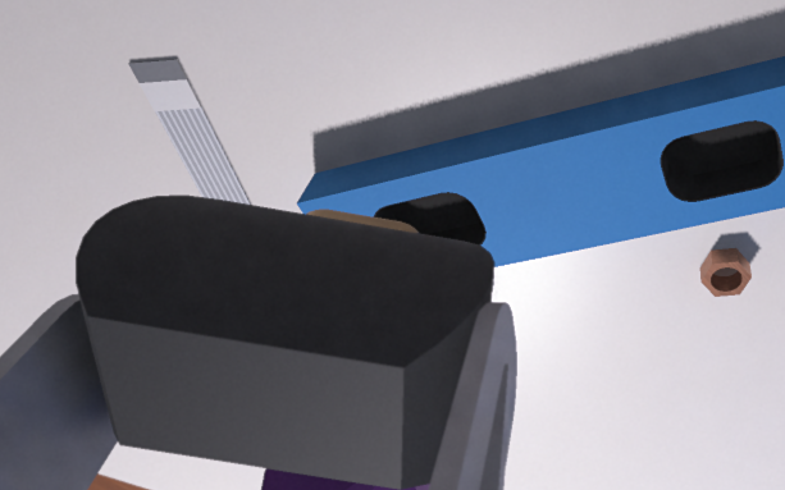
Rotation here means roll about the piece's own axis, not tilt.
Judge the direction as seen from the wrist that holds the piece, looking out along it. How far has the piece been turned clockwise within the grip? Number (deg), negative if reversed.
10

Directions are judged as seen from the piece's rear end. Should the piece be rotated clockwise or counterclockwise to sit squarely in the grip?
Counterclockwise

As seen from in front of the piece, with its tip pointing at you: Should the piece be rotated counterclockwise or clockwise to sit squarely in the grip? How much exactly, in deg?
Clockwise, 10 degrees
